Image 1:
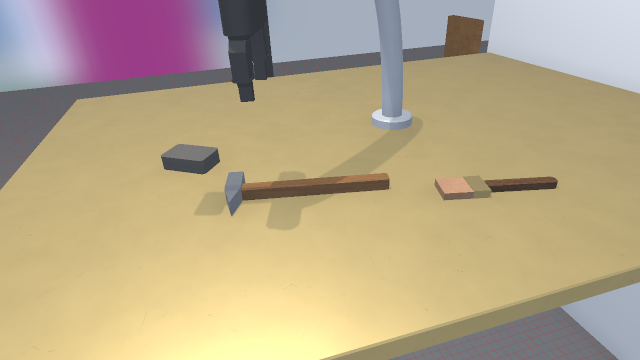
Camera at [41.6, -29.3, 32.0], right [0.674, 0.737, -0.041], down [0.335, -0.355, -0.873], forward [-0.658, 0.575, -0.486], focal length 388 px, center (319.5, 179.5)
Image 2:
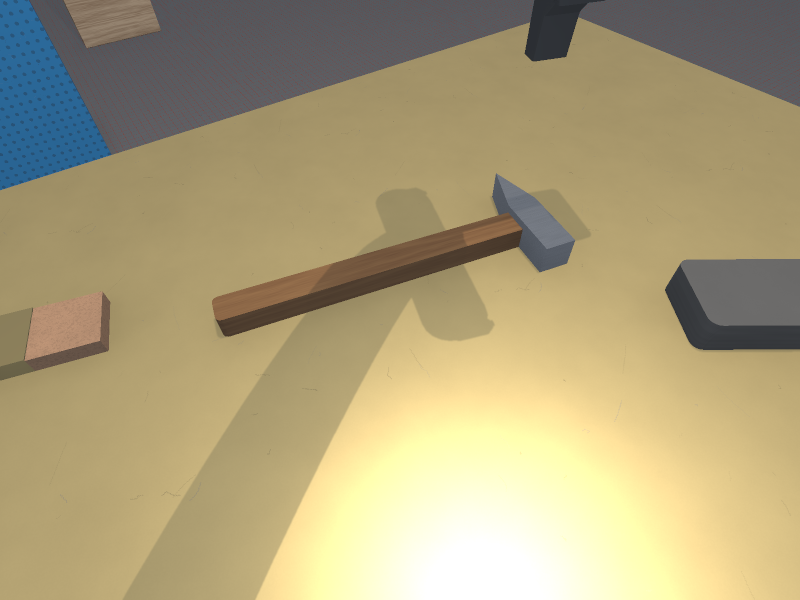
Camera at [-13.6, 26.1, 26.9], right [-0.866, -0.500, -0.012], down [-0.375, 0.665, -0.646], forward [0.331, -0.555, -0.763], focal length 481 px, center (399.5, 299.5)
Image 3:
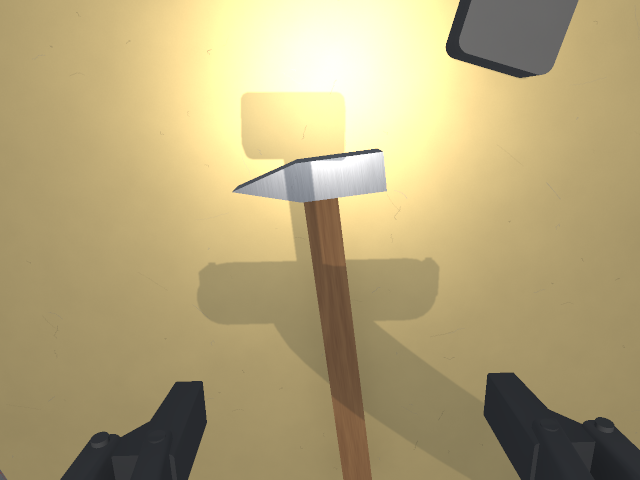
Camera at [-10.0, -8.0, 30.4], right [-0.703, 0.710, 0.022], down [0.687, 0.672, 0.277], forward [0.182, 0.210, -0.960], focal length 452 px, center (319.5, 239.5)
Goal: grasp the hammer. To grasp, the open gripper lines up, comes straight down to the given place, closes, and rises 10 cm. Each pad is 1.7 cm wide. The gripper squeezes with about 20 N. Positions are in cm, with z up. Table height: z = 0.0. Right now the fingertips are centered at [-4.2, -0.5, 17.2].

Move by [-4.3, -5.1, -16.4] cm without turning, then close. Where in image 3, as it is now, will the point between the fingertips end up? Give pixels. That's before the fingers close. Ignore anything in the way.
[319, 153]

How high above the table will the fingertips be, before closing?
0.9 cm

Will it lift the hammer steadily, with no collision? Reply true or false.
false

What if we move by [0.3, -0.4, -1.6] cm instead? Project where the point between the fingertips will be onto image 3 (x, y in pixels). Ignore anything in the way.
[329, 372]

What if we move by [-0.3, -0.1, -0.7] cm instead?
[348, 379]

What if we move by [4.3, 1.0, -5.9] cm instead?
[287, 391]

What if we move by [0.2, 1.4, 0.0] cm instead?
[370, 427]
